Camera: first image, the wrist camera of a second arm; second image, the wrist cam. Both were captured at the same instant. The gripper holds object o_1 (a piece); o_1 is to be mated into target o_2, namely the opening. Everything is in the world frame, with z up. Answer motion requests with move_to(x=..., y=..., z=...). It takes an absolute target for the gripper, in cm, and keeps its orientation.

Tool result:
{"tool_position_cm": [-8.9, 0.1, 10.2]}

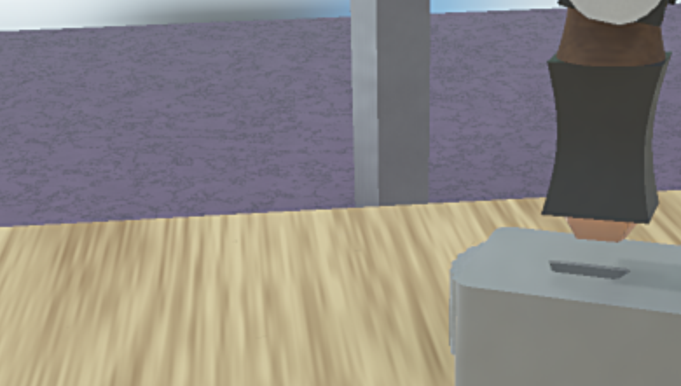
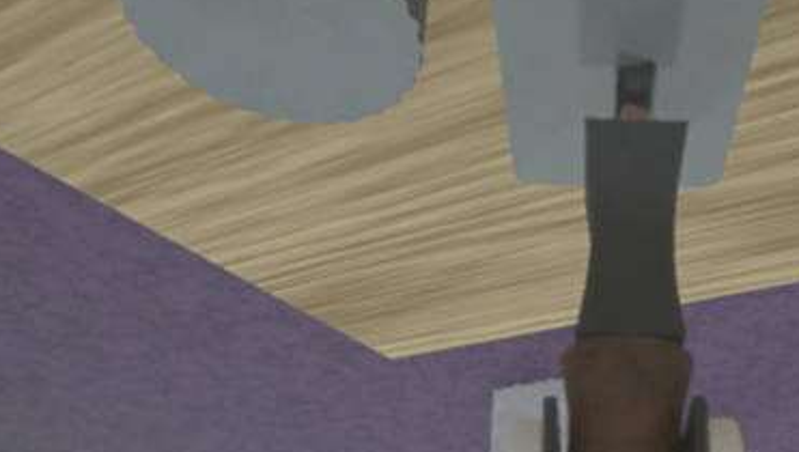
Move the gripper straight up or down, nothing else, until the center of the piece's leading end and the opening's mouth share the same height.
move_to(x=-8.9, y=0.1, z=9.5)
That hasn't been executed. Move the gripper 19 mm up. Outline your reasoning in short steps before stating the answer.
Now at [-8.9, 0.1, 10.2]
Move by [0.0, 0.0, 1.9]
x: -8.9 + 0.0 = -8.9
y: 0.1 + 0.0 = 0.1
z: 10.2 + 1.9 = 12.1
Final answer: move_to(x=-8.9, y=0.1, z=12.1)
